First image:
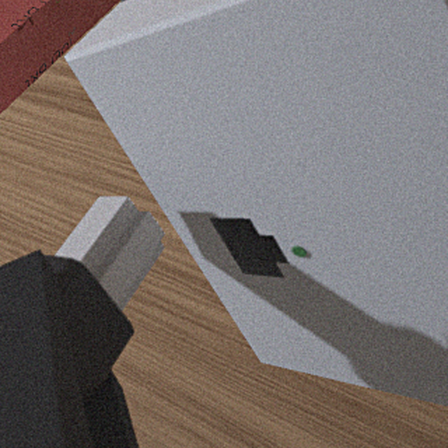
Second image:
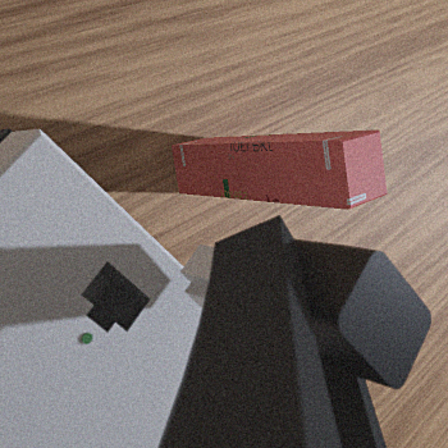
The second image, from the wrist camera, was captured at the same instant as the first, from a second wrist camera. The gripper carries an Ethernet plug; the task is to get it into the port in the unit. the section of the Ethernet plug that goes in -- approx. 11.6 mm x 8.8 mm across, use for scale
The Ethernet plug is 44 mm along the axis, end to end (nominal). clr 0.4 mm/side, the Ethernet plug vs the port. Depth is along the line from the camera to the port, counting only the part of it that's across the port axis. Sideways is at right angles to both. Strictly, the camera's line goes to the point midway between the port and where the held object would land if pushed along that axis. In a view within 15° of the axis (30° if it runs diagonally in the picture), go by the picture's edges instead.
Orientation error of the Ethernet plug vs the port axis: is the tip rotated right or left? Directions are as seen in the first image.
Left
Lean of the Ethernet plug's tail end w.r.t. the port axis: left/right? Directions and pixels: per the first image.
Right
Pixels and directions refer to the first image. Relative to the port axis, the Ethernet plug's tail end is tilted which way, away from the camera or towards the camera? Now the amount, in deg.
Away, 2.0 degrees
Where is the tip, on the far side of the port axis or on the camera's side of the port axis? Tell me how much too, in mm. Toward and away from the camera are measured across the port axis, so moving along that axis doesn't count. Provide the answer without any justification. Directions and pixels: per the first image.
Far side, 3.7 mm
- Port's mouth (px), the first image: (246, 247)
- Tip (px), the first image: (132, 220)
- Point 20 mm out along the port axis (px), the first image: (181, 346)
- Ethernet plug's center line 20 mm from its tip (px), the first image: (64, 315)
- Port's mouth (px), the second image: (117, 297)
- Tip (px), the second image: (208, 275)
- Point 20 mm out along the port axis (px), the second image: (175, 322)
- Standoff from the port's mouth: 5.6 mm
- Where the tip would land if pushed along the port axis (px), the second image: (192, 271)
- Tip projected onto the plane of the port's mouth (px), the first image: (150, 198)
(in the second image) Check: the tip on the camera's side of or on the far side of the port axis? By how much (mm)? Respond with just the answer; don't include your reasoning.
Far side, 14.1 mm
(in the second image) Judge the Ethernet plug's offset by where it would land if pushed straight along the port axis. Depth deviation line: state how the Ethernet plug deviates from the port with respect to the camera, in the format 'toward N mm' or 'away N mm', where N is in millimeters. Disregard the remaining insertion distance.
away 14.1 mm
